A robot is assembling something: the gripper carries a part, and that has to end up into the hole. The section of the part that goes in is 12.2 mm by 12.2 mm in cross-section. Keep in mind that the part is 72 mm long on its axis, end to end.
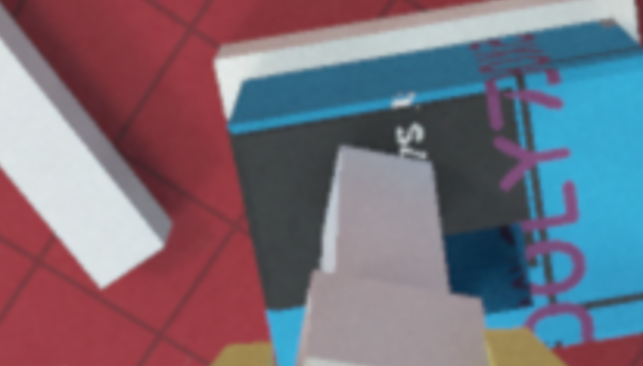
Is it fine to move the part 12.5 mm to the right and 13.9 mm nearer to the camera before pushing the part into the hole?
Not yet. That move goes the wrong way. Tilt the part's tail end 3 degrees nearer to the camera, pivoting on its tip. Twist it 21 degrees anticlockwise, as seen from its tail end. Move the part 12.5 mm to the right and 13.9 mm further from the camera. Then slide it straight in.
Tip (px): x=377, y=197
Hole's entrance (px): x=483, y=272
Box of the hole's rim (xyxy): [431, 222, 534, 321]
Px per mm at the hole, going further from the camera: 6.8
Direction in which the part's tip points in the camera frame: [-0.06, -0.40, 0.92]
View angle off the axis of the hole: 19 degrees
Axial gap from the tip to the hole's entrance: 2.4 mm
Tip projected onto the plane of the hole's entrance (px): x=377, y=192
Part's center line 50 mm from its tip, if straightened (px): x=385, y=331
